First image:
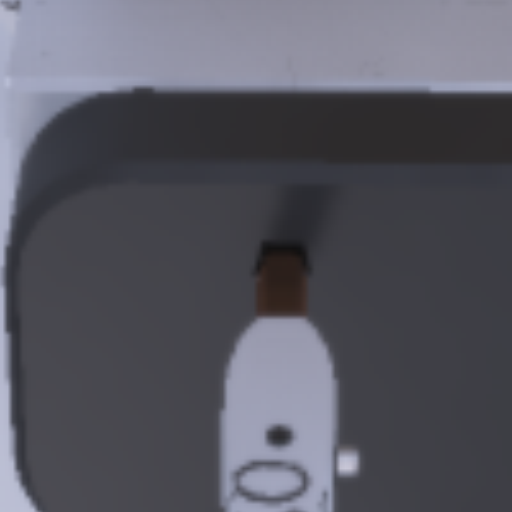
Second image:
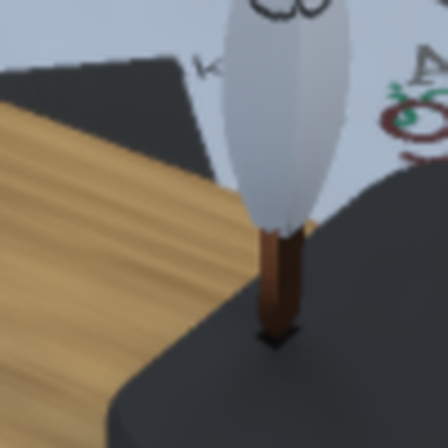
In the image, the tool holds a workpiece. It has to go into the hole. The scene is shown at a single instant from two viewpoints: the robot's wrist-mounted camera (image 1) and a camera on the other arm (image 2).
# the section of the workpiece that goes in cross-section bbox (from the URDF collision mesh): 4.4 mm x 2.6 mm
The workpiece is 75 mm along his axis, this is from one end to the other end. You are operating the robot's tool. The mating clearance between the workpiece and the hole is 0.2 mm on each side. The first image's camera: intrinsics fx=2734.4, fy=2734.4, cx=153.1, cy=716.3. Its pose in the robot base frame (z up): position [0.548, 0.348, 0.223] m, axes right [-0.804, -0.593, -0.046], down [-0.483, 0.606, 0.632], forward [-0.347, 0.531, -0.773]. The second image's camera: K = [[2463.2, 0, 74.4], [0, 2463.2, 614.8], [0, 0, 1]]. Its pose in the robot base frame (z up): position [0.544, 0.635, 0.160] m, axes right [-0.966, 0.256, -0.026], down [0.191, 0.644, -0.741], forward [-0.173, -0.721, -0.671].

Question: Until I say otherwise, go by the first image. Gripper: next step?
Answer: It's lined up and straight, so guide it straight in.
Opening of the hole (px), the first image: [282, 259]
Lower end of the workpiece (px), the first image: [282, 259]
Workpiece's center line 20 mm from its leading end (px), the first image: [280, 383]
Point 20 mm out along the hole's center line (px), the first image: [280, 382]
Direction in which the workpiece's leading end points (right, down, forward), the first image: [0.05, -0.63, 0.77]
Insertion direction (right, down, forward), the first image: [0.05, -0.63, 0.77]
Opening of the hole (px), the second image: [276, 333]
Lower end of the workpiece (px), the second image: [276, 331]
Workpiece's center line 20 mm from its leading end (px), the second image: [282, 159]
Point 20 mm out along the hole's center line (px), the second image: [282, 161]
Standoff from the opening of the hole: 0.2 mm
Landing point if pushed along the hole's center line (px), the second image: [276, 333]
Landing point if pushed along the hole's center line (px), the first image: [282, 259]
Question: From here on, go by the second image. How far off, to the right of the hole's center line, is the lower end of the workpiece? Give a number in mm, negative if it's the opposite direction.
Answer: 0.0
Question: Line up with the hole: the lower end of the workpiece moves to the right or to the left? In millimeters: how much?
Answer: 0.0 mm
